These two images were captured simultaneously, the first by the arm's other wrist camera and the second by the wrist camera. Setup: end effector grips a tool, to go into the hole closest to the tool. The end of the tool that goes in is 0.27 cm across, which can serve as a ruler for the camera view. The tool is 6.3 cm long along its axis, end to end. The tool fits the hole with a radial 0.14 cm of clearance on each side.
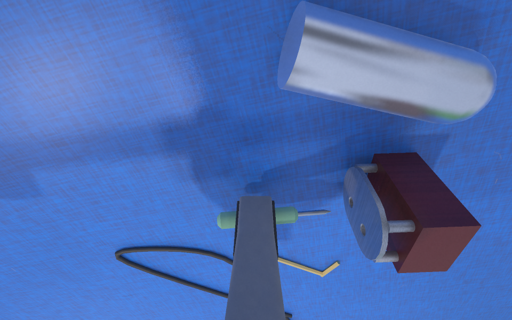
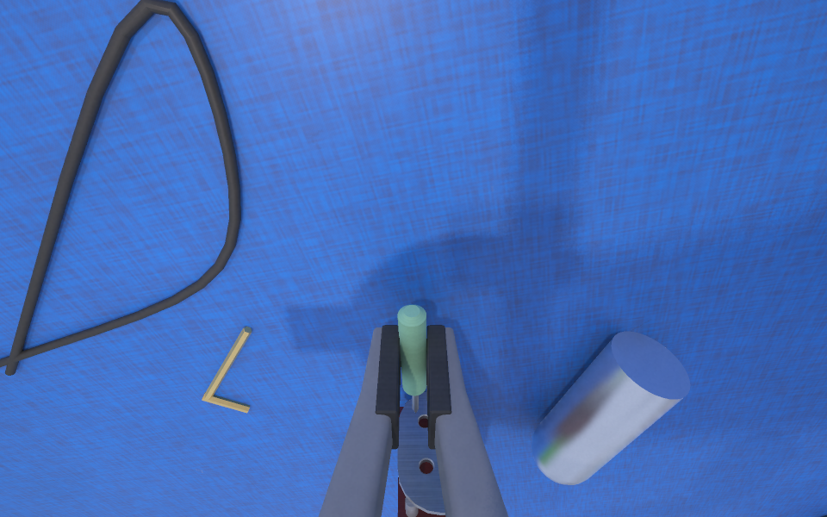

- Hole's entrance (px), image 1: [350, 202]
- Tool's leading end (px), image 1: [330, 211]
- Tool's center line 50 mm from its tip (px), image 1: [241, 218]
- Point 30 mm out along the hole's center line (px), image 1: [296, 204]
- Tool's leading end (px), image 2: [415, 412]
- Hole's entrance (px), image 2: [424, 421]
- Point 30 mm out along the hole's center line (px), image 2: [426, 380]
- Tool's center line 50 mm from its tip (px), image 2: [412, 336]
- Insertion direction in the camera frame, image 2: [0.00, 0.77, 0.64]
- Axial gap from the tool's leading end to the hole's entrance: 11.1 mm
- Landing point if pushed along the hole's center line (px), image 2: [415, 426]
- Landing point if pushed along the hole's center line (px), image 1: [350, 210]

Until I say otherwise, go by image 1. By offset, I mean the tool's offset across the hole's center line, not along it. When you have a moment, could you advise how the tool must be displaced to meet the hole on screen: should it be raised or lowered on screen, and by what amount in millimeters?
Raised, 4.5 mm

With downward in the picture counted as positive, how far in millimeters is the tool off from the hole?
+4.5 mm

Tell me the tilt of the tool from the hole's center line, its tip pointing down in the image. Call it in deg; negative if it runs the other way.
-3

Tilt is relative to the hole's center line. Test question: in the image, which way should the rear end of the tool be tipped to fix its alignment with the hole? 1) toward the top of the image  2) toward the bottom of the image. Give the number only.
1

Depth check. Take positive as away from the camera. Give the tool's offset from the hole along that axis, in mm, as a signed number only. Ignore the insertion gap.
+1.3

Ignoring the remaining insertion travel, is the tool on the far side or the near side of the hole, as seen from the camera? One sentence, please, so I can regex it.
It is on the far side.

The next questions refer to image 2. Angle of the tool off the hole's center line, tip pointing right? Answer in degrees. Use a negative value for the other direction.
1

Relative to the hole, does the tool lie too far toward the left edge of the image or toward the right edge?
It lies too far toward the left edge.

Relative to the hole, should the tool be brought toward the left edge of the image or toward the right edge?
It should be brought toward the right edge.
